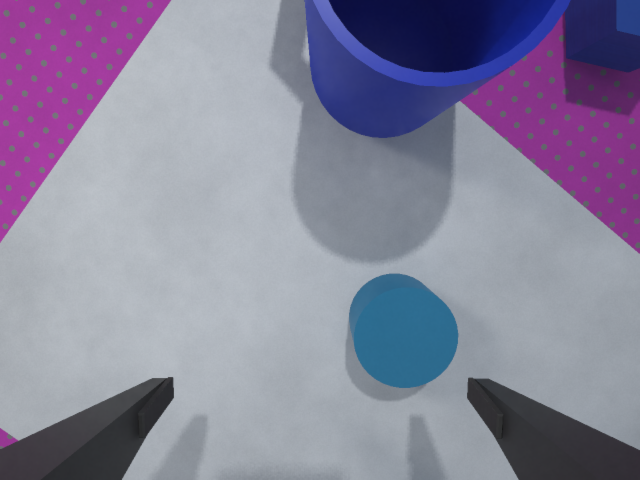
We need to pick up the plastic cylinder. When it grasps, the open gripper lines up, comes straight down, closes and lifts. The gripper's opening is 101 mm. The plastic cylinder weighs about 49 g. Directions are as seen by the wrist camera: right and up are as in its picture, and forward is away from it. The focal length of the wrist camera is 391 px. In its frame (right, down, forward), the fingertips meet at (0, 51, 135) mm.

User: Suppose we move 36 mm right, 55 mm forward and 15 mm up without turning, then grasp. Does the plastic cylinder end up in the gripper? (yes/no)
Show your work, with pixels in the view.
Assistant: Open fingertips: (290, 313) and (498, 313)
Their height above the table: 18 mm
Way in: clear.
The fingers overlap it by 13 mm from their tips.
Width at the pads: 46 mm
Once gripped, the pads press on it about 10° from head-on.
Weight: about 49 g
Center of mass: (399, 327), 7 mm horizontally from the middle of where it's gripped
The pads can hold that.
Answer: yes
